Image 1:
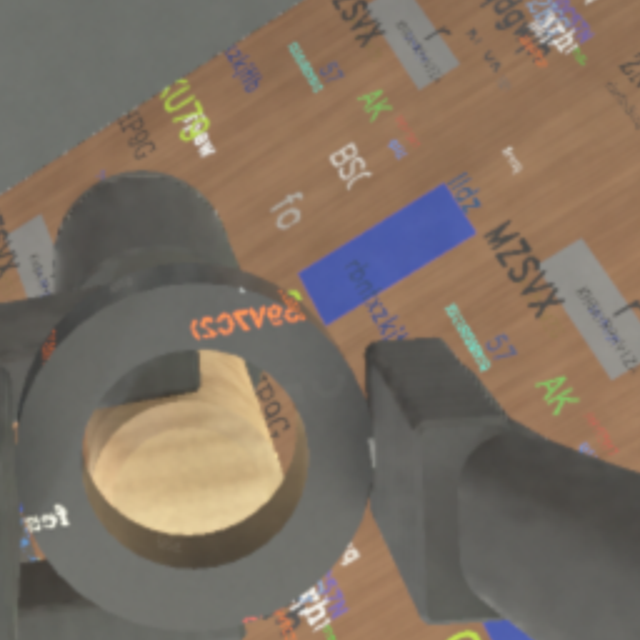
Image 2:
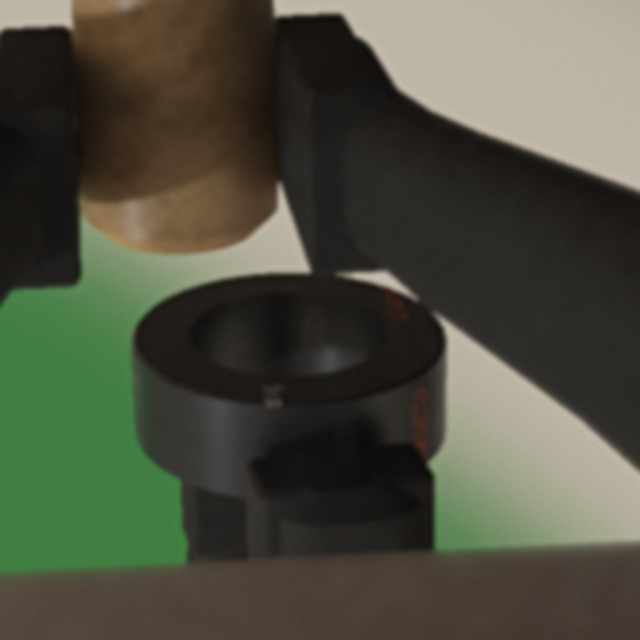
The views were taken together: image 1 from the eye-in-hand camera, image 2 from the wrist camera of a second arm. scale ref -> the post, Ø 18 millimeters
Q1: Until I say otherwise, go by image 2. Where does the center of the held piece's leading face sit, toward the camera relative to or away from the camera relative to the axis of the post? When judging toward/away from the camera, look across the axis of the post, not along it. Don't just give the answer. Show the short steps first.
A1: Image 2: leading end at [288, 332], post at [180, 225]
Image 1: leading end at [188, 430], post at [188, 501]
Let g be the gap along the axis, d the offset away from image 2's camera, and s the offset to the right in image 2
s ≈ 9.6 mm
In image 2 it looks 10.2 mm out along the axis: 0.93 g - 0.37 d + 0.01 s = 10.2
In image 1 it looks 1.1 mm across the axis (right is positive): 1.0 d - 0.06 s = 1.1
Solving: g = 11.5 mm, d = 1.7 mm
Final answer: Away
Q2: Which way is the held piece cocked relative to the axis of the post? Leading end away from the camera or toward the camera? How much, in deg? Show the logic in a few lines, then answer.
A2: Leading end at [288, 332]
10 mm back along its center line: [289, 428]
If it were straight, that would be at [289, 428]
The difference has a component of 0.0 px toward the camera
At about 4.93 px/mm, that's 0.0 / 4.93 = 0.0 mm
Its tail end leans asin(0.0 / 10) = 0° that way
Final answer: 0 deg
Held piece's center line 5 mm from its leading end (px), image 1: [191, 446]
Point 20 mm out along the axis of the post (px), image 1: [202, 570]
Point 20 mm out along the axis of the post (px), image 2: [187, 423]
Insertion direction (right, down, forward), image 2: [-0.04, -0.96, -0.27]
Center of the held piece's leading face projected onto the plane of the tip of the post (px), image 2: [285, 216]
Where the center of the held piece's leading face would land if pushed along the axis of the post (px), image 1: [181, 398]
